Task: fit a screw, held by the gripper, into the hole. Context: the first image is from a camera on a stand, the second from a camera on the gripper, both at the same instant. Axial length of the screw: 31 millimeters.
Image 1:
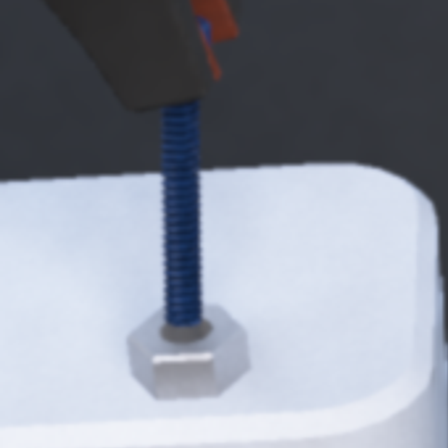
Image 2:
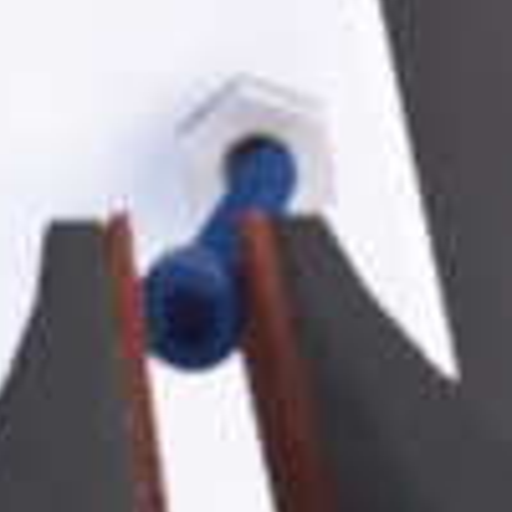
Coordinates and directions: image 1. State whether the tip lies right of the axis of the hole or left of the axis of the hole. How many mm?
0 mm
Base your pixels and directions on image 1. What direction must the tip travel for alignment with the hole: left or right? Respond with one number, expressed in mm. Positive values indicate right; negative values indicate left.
0
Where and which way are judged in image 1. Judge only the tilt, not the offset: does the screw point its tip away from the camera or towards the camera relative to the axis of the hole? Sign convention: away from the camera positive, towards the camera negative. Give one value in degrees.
-9
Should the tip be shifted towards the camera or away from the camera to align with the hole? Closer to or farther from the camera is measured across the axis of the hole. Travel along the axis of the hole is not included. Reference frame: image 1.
Away
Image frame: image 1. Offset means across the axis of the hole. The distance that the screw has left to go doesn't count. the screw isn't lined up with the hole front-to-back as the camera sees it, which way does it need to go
back, away from the camera
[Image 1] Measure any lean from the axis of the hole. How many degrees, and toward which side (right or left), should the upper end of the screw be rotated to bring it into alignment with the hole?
5° to the left
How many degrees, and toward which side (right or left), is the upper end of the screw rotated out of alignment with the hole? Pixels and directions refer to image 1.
5° to the right
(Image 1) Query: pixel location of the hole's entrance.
(185, 329)
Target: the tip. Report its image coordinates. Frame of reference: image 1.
(183, 320)
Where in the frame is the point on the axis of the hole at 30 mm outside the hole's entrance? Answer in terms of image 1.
(153, 60)
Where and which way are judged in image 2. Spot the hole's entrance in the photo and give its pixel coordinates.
(258, 171)
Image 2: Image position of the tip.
(271, 176)
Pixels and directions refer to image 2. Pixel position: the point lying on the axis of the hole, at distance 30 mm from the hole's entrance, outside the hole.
(270, 333)
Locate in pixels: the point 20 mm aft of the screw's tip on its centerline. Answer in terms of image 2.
(221, 258)
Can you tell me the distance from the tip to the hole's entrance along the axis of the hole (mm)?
2
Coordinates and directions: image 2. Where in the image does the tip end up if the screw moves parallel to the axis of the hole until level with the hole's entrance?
(270, 169)
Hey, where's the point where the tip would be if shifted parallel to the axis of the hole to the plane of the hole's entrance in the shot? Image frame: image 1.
(185, 334)
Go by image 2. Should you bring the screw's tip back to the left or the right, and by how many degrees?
The left, 10°
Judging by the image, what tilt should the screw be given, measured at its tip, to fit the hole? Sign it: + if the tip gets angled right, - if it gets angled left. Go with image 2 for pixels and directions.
-10°
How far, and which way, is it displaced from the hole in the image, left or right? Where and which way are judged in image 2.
1 mm right
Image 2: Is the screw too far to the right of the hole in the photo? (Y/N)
Y
